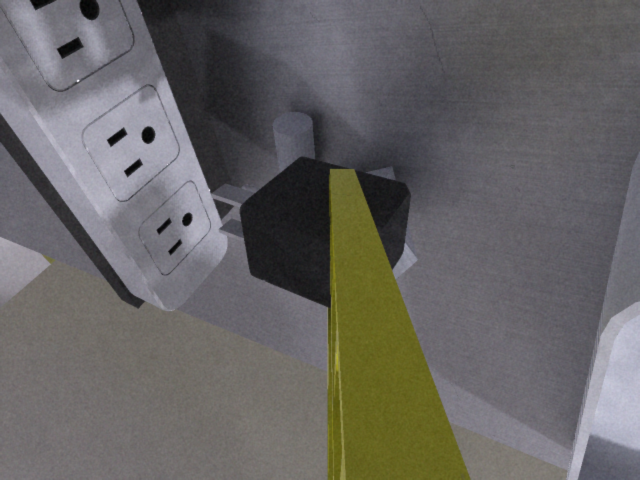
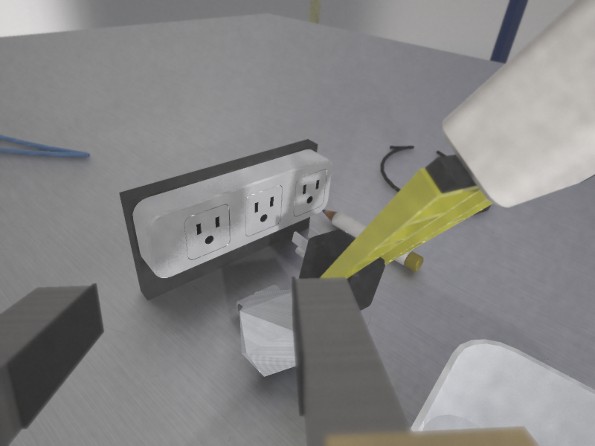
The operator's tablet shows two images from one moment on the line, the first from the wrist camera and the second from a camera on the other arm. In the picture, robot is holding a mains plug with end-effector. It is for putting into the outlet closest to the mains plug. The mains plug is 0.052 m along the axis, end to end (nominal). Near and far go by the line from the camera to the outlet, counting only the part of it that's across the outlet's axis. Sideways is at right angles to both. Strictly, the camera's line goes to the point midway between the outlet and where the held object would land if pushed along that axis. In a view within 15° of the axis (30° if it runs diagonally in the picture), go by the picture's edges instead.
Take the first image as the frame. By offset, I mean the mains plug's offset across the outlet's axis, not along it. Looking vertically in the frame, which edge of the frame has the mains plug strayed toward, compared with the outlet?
The bottom edge

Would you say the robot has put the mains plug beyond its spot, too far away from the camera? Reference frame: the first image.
Yes

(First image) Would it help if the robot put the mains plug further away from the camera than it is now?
No

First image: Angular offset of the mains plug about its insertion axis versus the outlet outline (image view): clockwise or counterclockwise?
clockwise

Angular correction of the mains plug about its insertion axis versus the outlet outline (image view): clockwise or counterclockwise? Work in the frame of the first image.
counterclockwise
